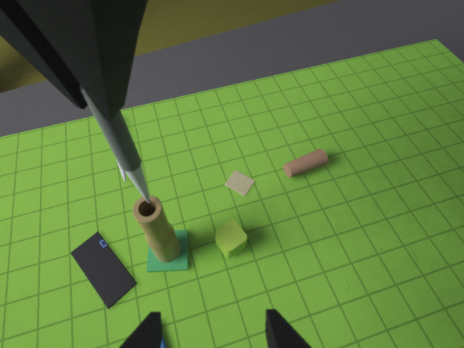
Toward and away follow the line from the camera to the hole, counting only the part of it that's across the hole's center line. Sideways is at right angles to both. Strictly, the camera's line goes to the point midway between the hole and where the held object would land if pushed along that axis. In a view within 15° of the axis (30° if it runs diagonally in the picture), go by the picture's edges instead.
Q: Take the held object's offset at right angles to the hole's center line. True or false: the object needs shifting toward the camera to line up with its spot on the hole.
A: True
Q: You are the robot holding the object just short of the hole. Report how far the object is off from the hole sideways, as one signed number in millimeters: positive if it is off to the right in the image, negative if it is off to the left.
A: +2.5 mm
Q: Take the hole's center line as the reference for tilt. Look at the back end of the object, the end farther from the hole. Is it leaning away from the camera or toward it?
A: Away
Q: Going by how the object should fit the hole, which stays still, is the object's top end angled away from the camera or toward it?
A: The top end is angled 9 degrees away from the camera.
